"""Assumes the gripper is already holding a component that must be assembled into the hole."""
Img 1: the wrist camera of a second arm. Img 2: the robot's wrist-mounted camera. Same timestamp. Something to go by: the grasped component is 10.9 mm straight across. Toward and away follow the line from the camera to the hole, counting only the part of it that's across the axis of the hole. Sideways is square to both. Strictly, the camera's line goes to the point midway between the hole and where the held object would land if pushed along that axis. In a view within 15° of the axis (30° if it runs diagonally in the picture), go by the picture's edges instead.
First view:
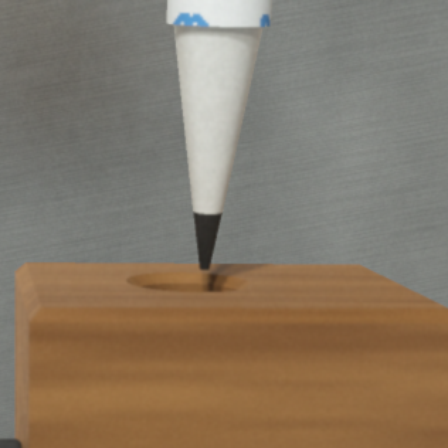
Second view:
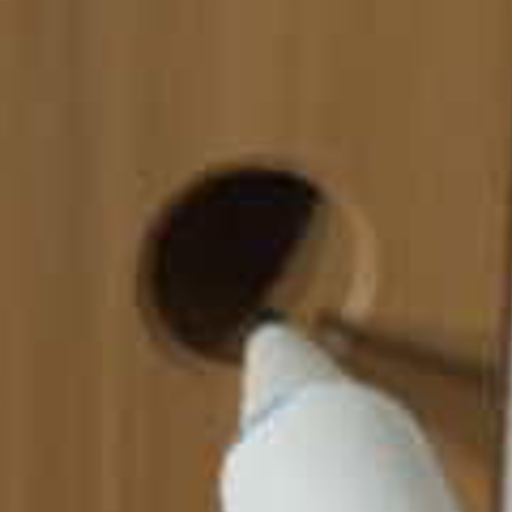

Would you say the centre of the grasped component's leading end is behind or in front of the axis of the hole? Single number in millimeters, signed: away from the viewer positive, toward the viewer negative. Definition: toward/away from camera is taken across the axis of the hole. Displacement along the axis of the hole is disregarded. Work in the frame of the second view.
1

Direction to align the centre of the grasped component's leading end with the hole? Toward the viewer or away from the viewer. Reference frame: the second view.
toward

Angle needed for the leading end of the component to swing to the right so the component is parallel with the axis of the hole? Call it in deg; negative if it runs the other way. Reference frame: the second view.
-3.4

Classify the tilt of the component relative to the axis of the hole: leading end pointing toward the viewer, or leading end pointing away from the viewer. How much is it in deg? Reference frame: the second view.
2.5° away

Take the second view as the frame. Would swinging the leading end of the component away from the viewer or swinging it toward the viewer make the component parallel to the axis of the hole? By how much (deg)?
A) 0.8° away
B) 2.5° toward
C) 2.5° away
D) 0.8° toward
B
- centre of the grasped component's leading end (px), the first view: [204, 269]
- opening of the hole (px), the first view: [189, 281]
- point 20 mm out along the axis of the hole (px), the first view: [197, 95]
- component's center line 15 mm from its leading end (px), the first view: [212, 131]
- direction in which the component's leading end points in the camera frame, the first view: [-0.02, 0.92, 0.40]
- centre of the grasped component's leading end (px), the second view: [262, 312]
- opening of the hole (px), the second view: [257, 275]
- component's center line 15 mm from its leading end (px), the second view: [298, 407]
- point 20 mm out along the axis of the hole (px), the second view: [333, 402]
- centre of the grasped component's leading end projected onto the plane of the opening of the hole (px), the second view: [257, 303]
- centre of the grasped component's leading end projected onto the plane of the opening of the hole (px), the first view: [203, 281]

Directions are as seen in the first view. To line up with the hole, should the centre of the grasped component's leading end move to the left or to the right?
left
